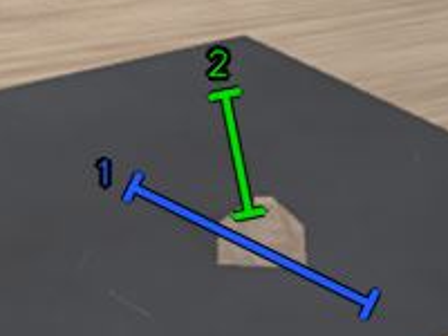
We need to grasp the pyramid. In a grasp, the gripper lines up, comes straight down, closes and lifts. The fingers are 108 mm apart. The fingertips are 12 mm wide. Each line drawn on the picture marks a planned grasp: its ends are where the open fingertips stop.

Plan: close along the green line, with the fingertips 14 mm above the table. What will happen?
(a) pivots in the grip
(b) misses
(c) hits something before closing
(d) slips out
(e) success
c
